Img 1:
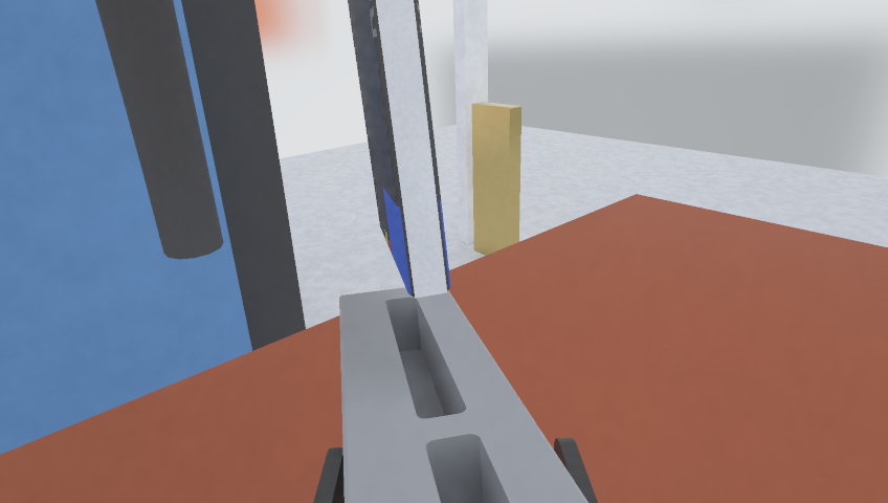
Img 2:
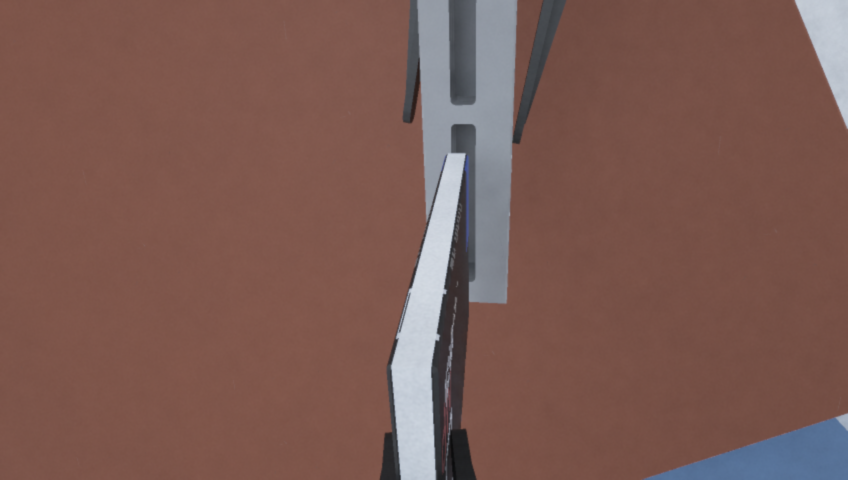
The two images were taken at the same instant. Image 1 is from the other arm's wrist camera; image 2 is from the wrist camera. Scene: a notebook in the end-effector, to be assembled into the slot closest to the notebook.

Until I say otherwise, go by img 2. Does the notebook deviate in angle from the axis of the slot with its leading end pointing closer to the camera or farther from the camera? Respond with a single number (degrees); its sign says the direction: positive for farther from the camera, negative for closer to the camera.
1
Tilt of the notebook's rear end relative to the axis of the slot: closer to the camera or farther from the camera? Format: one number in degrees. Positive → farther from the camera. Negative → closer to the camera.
-1
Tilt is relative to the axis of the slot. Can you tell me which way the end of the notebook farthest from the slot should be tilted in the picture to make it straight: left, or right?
Left
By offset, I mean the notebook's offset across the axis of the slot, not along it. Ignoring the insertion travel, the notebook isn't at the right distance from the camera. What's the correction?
Bring it closer to the camera.
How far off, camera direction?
4.1 mm too far from the camera.
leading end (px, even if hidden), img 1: [407, 252]
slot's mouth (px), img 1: [416, 342]
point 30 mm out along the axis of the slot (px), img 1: [406, 219]
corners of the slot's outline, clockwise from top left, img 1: [384, 300], [415, 296], [468, 411], [418, 420]
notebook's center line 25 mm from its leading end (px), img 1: [393, 145]
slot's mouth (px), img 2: [463, 208]
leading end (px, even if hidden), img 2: [457, 241]
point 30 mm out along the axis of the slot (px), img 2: [455, 241]
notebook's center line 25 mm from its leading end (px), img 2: [453, 275]
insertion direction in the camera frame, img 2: [0.16, -0.44, 0.88]
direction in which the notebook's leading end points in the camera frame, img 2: [0.12, -0.44, 0.89]
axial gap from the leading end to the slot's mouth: 21.3 mm
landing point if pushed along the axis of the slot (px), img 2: [463, 217]
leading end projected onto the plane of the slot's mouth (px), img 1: [414, 335]
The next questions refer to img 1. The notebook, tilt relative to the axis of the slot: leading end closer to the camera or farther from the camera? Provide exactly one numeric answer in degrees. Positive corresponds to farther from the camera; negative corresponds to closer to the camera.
0
